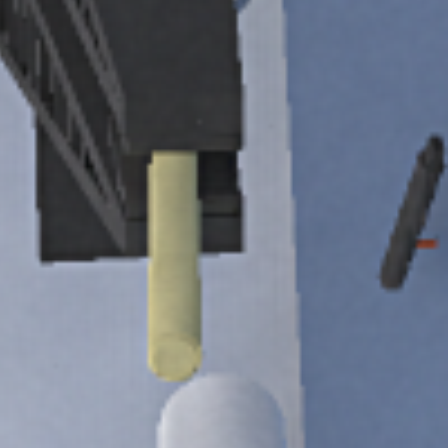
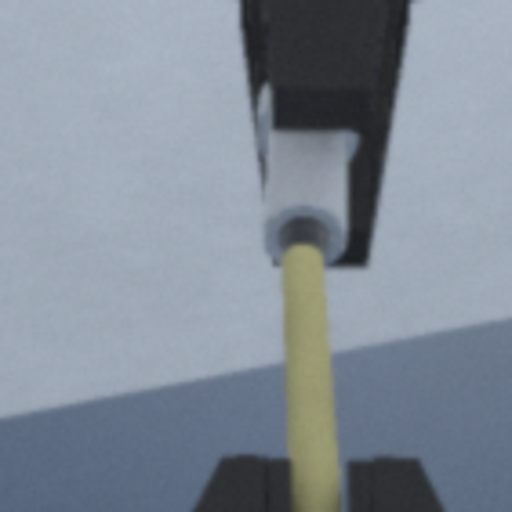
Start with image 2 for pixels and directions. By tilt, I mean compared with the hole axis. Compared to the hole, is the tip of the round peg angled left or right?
Left.
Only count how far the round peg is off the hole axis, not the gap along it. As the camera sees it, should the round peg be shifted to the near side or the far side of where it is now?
the far side
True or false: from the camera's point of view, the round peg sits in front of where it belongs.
True
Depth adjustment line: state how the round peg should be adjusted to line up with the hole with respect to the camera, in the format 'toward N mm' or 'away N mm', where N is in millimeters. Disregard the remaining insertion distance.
away 4 mm
